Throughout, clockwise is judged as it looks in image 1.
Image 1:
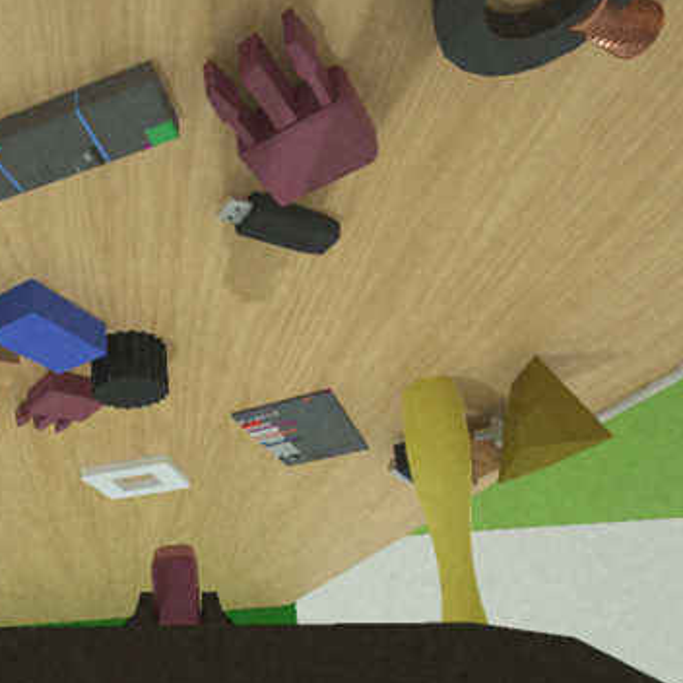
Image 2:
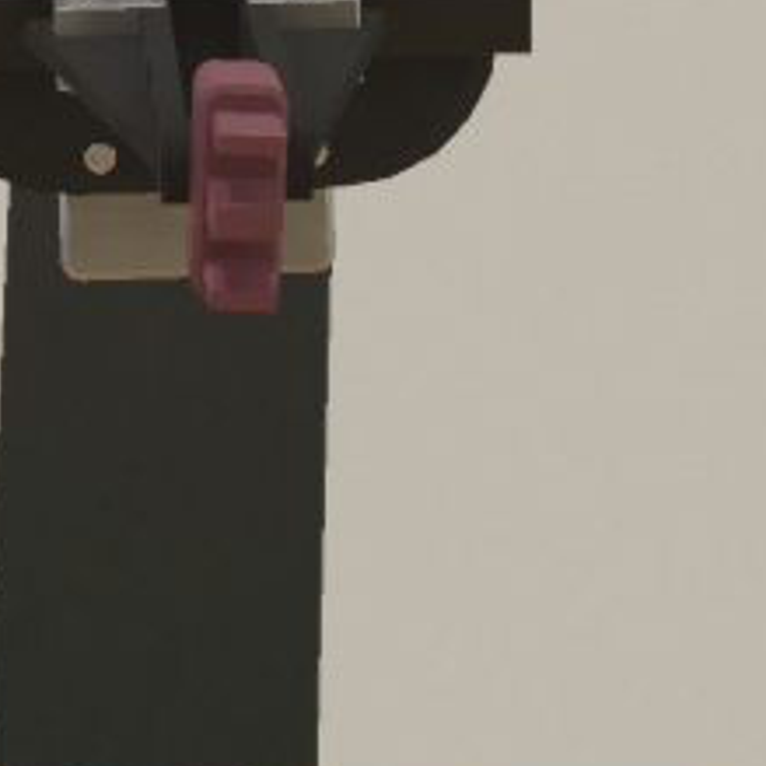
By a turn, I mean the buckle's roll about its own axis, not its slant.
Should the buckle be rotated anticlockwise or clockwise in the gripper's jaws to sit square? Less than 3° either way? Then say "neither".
Clockwise
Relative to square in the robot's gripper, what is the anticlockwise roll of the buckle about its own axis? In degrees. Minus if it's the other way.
4
